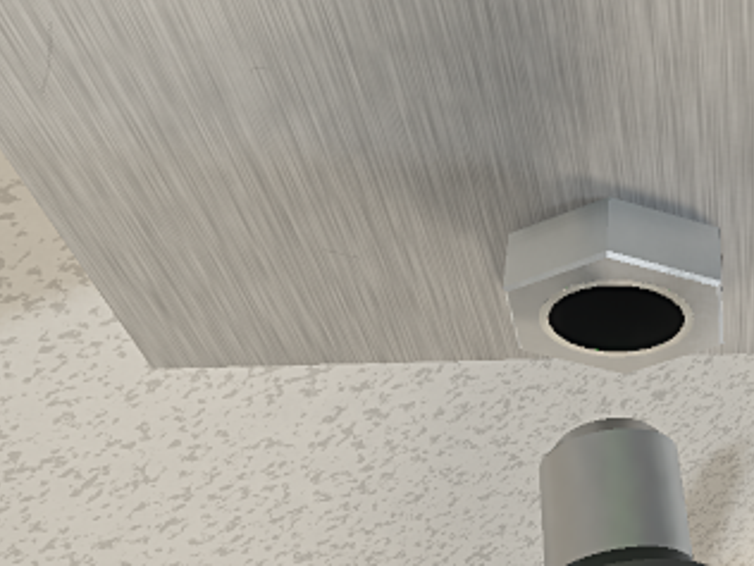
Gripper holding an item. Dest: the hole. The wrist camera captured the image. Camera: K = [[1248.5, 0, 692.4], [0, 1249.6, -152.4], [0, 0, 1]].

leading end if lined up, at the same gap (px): [612, 427]
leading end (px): [606, 440]
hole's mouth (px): [616, 319]
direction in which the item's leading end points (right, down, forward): [-0.15, -0.65, 0.74]
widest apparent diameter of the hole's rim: 136 px
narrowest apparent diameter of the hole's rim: 67 px
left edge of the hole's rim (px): [548, 317]
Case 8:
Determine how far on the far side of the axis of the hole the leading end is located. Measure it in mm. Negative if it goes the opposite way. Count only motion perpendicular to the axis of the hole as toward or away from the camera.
+3.0
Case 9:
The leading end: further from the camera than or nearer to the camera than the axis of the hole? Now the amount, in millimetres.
3.0 mm further
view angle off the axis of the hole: 62°
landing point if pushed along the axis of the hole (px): [610, 333]
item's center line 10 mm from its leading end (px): [617, 552]
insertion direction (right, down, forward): [-0.01, -0.67, 0.75]
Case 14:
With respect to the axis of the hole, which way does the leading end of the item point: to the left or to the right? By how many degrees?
8° left
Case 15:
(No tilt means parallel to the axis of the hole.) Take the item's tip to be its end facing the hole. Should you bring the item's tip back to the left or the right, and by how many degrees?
The right, 8°
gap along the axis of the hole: 10.7 mm
